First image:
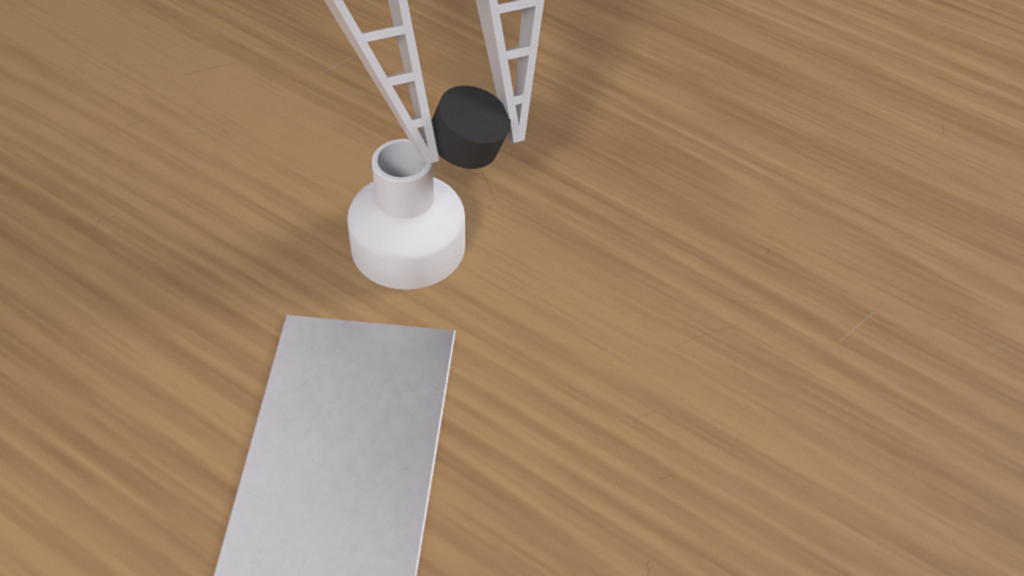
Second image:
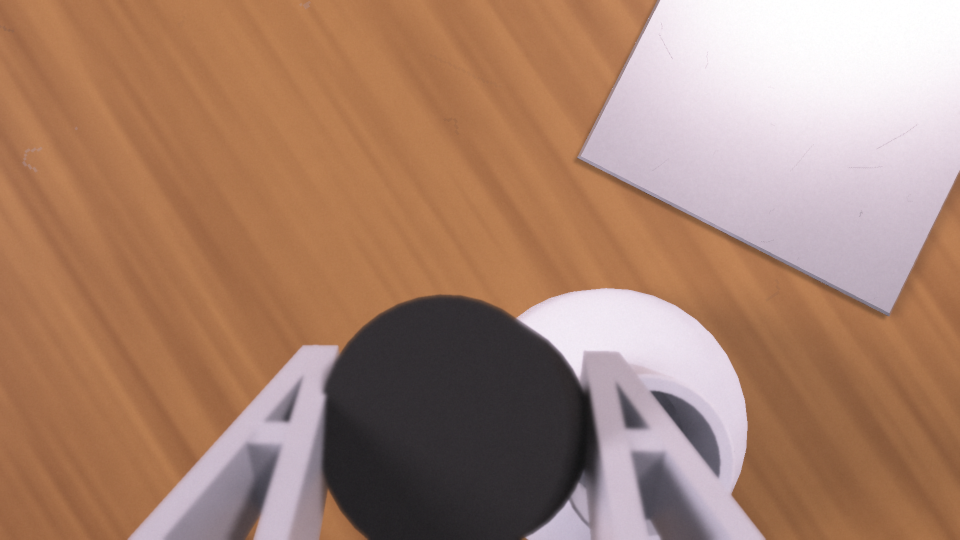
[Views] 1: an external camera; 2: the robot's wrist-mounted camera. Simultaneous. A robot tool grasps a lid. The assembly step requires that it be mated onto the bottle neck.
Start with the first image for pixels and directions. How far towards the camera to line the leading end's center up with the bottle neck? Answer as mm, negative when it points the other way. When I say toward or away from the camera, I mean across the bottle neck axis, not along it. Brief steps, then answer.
The first image: leading end at (462, 140), bottle neck at (402, 159)
The second image: leading end at (476, 428), bottle neck at (648, 462)
Let g be the gap along the axis, d the offset away from the first image's camera, and s the offset to the right in the first image
s ≈ 20.9 mm
In the first image it looks 5.2 mm out along the axis: 0.71 g + 0.7 d - 0.03 s = 5.2
In the second image it looks 10.1 mm across the axis (down is positive): 0.9 d + 0.43 s = 10.1
Solving: g = 7.0 mm, d = 1.2 mm
=> 1.2
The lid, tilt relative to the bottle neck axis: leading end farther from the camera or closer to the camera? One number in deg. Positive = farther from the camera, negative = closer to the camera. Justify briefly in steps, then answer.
Leading end at (462, 140)
10 mm back along its center line: (472, 121)
If it were straight, that would be at (462, 118)
The difference has a component of 1.6 px closer to the camera
At about 2.07 px/mm, that's 1.6 / 2.07 = 0.8 mm
Its tail end leans asin(0.8 / 10) = 5° that way, so its leading end points farther from the camera
=> 5
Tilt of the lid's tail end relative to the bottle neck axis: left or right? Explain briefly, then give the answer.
Leading end at (462, 140)
10 mm back along its center line: (472, 121)
If it were straight, that would be at (462, 118)
The difference has a component of 9.3 px right
At about 3.0 px/mm, that's 9.3 / 3.0 = 3.1 mm
Its tail end leans asin(3.1 / 10) = 18° that way, so its leading end points left
=> Right
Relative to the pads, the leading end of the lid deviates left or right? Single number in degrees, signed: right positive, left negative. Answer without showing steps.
-16
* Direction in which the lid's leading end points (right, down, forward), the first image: [-0.34, 0.55, 0.77]
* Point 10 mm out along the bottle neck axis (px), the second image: (667, 480)
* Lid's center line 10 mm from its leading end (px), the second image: (449, 426)
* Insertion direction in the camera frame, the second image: [0.00, 0.04, 1.00]
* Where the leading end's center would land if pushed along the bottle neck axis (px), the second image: (476, 420)
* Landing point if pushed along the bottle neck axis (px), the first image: (463, 154)
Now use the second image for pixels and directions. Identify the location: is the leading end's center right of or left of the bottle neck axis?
Left
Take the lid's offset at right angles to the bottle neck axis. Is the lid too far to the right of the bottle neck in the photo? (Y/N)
N
